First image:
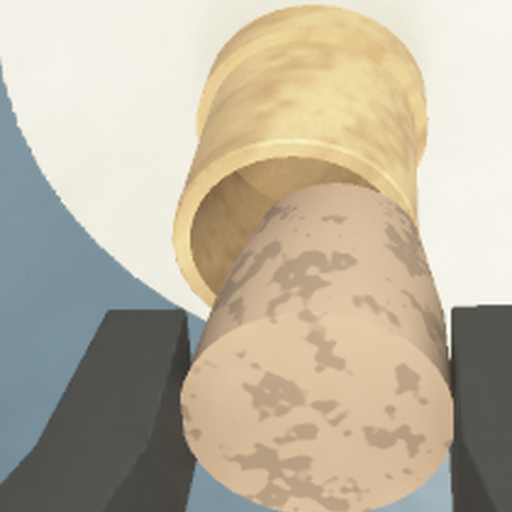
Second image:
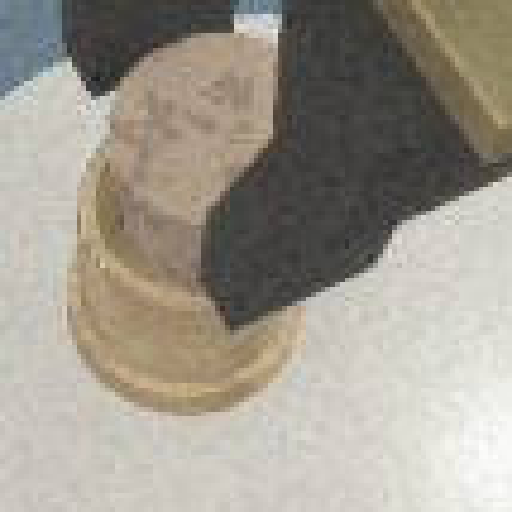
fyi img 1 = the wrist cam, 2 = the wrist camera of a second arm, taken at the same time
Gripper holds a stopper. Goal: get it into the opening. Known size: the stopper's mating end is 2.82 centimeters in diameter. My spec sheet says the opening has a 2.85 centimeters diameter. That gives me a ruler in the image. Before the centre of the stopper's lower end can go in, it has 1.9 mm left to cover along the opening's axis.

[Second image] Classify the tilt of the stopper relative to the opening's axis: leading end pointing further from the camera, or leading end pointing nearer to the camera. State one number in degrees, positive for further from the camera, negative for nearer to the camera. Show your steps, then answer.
If it were straight, the stopper would be seen about 30° from end-on
It's seen about 32° from end-on
Its back end leans 32 - 30 = 2° further from the camera, so its leading end points nearer to the camera
Answer: -2
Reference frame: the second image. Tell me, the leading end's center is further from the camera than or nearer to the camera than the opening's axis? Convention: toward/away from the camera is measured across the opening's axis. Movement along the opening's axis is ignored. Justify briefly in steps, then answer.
The second image: leading end at (217, 228), opening at (194, 203)
The first image: leading end at (338, 252), opening at (295, 244)
Let g be the gap along the axis, d the offset away from the second image's camera, and s the offset to the right in the second image
s ≈ 3.6 mm
In the second image it looks -3.1 mm out along the axis: 0.52 g + 0.85 d - 0.01 s = -3.1
In the first image it looks 0.4 mm out along the axis: 0.68 g - 0.31 d - 0.67 s = 0.4
Solving: g = 1.9 mm, d = -4.8 mm
Answer: Nearer
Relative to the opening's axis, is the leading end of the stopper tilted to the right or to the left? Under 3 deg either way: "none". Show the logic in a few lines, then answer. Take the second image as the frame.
Leading end at (217, 228)
20 mm back along its center line: (224, 145)
If it were straight, that would be at (227, 149)
The difference has a component of 3.8 px to the left
At about 7.78 px/mm, that's 3.8 / 7.78 = 0.5 mm
Its back end leans asin(0.5 / 20) = 1° that way, so its leading end points to the right
Answer: none
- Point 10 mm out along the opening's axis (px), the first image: (287, 303)
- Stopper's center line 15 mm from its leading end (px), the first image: (326, 348)
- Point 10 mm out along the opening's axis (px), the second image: (198, 165)
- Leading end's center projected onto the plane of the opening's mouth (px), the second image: (216, 234)
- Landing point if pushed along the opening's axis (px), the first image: (339, 242)
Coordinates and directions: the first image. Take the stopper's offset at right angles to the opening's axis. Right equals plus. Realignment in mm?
-5.8 mm
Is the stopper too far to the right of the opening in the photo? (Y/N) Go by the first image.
Y
